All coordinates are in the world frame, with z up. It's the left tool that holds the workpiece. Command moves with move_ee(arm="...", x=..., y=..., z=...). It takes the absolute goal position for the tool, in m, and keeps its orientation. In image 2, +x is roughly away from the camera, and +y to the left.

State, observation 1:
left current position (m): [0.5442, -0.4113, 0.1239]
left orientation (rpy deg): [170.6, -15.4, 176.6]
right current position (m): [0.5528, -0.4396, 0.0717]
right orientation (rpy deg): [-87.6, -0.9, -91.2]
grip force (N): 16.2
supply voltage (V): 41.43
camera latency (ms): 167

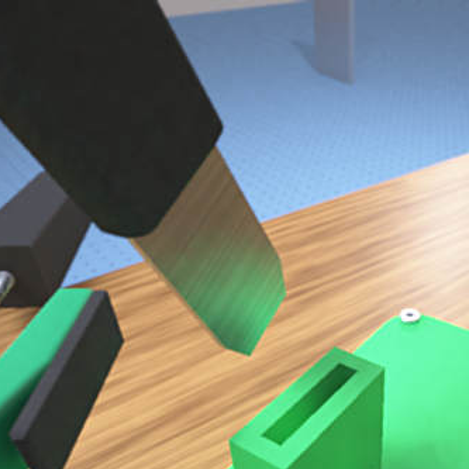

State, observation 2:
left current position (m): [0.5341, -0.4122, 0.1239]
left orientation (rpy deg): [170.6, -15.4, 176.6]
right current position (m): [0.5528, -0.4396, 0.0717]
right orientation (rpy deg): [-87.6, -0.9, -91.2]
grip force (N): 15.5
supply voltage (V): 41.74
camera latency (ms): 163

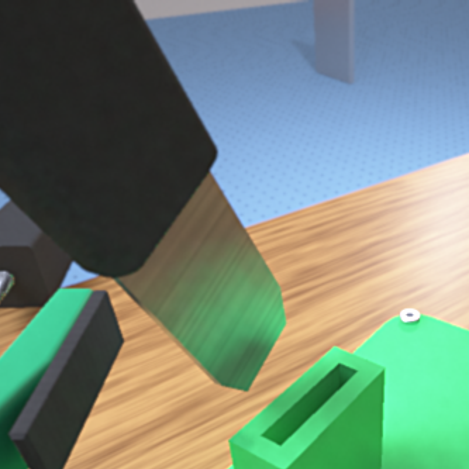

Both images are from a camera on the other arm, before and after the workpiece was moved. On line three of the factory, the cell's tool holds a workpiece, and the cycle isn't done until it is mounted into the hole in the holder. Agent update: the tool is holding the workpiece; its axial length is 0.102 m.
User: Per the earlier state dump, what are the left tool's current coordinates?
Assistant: [0.5341, -0.4122, 0.1239]

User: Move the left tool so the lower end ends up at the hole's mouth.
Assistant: move_ee(arm="left", x=0.5286, y=-0.4207, z=0.1178)
